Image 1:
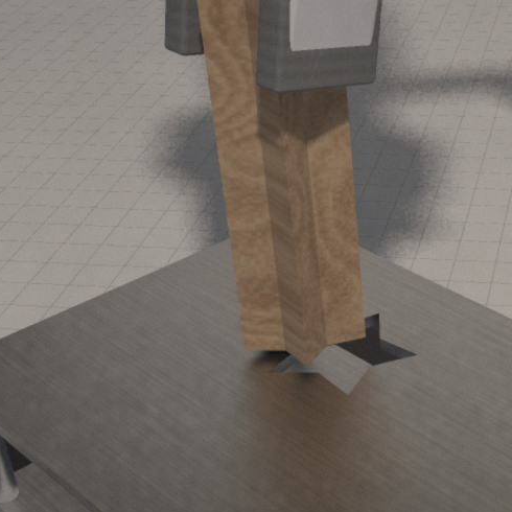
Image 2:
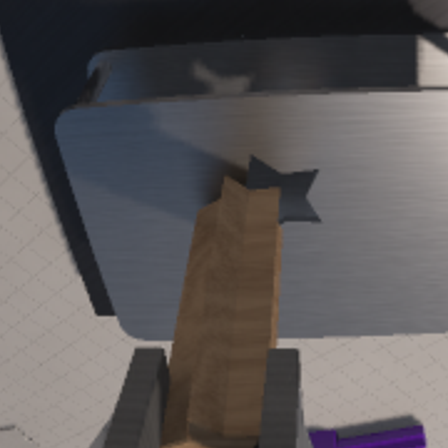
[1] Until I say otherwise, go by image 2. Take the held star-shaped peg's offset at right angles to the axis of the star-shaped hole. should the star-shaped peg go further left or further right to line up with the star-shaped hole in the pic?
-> further right

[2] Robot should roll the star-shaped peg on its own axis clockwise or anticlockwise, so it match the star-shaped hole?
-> anticlockwise

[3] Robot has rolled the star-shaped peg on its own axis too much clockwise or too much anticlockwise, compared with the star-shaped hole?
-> clockwise

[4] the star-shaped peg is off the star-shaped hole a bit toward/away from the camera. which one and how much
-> away, 3.6 mm
